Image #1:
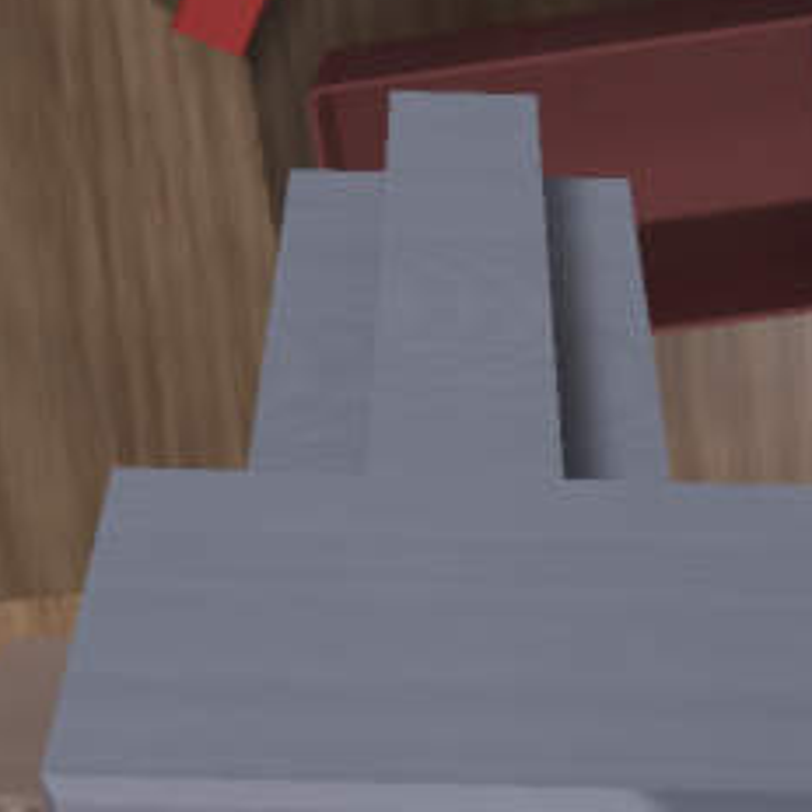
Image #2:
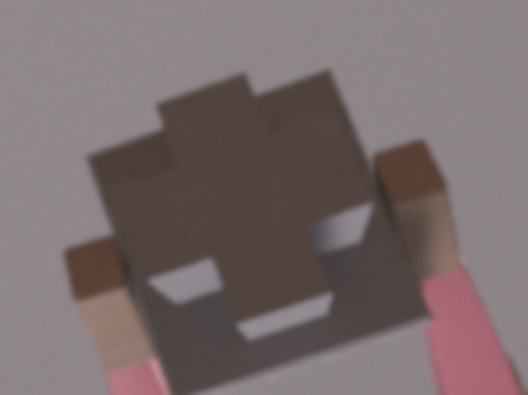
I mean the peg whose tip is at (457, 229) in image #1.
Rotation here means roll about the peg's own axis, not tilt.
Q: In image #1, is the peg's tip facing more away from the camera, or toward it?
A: away
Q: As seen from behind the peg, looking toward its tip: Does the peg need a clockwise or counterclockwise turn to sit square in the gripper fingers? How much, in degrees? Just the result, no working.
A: 2 degrees counterclockwise
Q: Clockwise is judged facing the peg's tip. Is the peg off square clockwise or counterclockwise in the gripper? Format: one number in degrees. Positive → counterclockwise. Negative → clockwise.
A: 2
